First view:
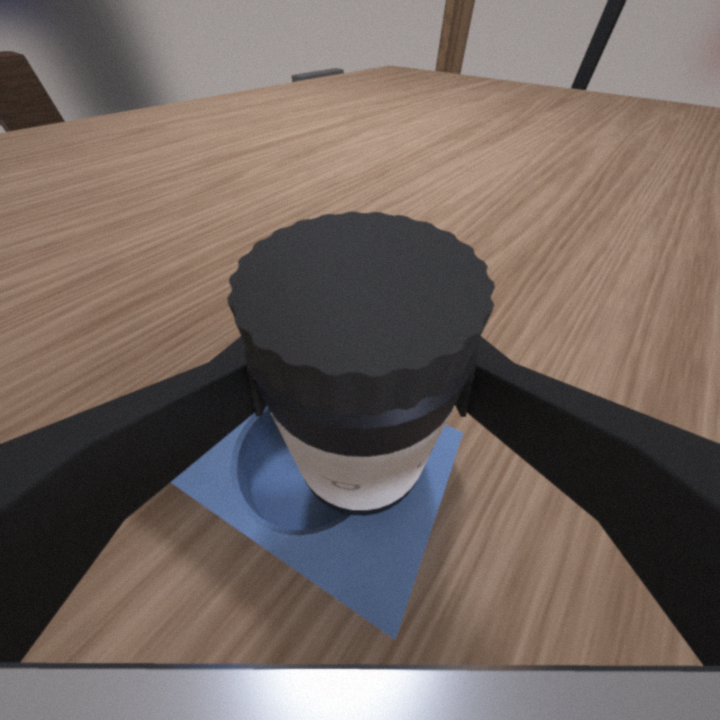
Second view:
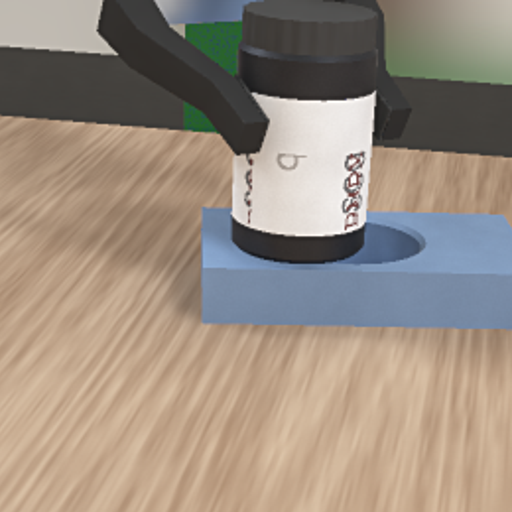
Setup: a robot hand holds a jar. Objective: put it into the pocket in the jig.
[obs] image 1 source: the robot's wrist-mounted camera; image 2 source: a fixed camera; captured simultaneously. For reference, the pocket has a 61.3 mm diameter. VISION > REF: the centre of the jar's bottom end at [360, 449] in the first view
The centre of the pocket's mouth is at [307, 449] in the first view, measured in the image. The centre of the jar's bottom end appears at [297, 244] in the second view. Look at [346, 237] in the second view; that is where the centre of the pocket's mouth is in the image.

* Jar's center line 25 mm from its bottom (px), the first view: [360, 423]
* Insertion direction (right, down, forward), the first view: [-0.01, 0.63, 0.78]
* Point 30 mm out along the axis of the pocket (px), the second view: [350, 165]
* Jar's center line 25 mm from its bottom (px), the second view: [300, 183]
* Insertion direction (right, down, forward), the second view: [-0.04, 0.89, 0.45]
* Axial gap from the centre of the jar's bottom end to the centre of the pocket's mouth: 0.4 mm
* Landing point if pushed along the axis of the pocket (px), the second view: [297, 245]
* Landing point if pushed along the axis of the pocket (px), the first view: [360, 449]
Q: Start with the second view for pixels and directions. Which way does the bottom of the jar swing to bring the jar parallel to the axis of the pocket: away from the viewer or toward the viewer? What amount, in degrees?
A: 0.5 degrees away
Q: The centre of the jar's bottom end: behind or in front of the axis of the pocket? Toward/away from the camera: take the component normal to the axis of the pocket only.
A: In front
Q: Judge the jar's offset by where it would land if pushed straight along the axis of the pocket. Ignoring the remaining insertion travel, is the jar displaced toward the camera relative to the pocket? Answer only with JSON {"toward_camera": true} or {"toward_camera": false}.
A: {"toward_camera": true}
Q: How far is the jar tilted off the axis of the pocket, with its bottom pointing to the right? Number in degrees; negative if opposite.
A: -0.3
